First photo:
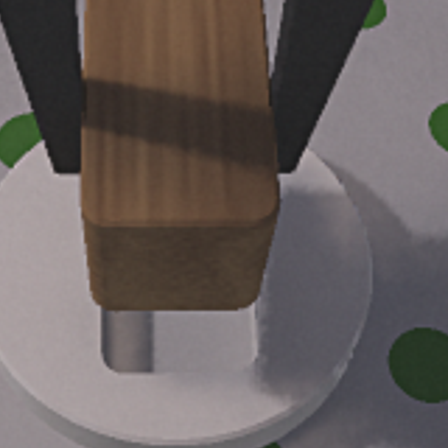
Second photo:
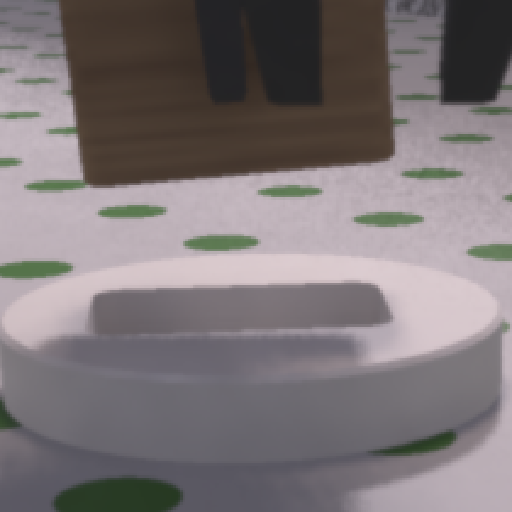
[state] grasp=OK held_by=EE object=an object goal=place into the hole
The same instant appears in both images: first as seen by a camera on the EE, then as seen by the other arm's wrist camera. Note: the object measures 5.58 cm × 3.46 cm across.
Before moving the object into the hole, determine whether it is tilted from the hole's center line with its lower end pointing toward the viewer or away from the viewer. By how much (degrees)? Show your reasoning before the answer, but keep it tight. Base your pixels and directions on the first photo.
Lower end at (172, 193)
30 mm back along its center line: (176, 113)
If it were straight, that would be at (175, 105)
The difference has a component of 8.1 px toward the viewer
At about 4.09 px/mm, that's 8.1 / 4.09 = 2.0 mm
Its upper end leans asin(2.0 / 30) = 4° that way, so its lower end points away from the viewer
=> 4 degrees away
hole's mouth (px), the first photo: (175, 263)
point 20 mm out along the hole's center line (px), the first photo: (177, 217)
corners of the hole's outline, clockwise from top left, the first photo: (98, 167), (241, 164), (259, 370), (101, 375)
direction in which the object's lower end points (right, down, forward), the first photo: [-0.02, 0.28, 0.96]
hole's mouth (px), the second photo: (238, 307)
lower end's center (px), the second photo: (240, 160)
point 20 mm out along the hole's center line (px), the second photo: (234, 201)
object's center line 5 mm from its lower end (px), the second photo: (237, 132)
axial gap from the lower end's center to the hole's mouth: 27.4 mm
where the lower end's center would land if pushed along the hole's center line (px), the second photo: (245, 305)
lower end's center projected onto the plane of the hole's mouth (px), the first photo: (170, 258)
